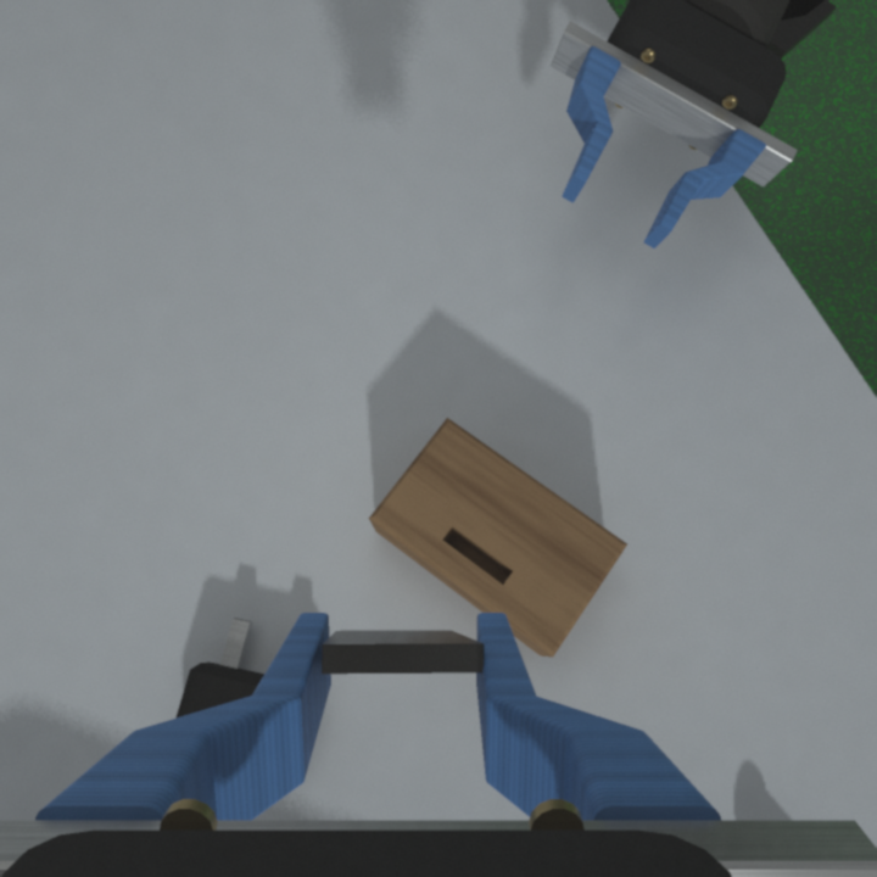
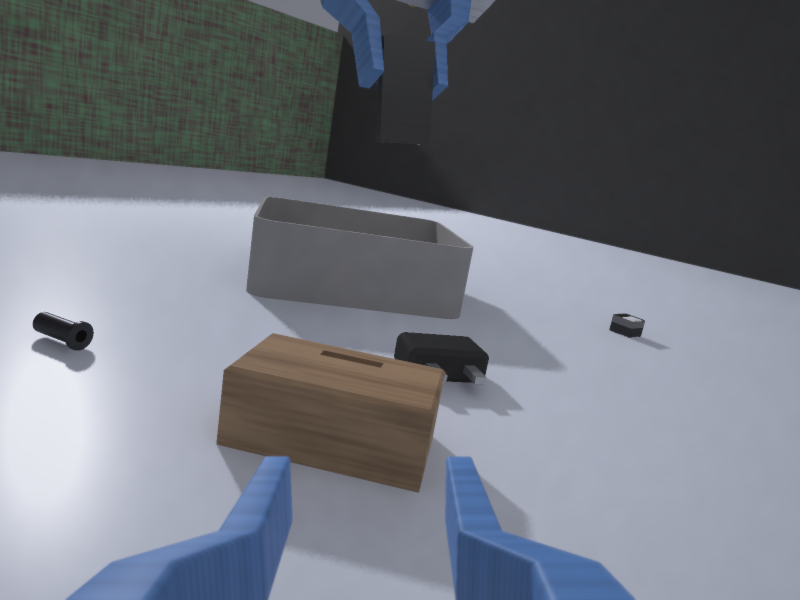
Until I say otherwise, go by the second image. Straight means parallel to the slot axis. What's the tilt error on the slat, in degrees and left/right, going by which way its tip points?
7° right
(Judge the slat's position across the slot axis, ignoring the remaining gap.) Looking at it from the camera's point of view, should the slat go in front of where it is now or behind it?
front
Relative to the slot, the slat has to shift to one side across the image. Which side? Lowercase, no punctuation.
left
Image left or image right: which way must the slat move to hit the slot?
Image left
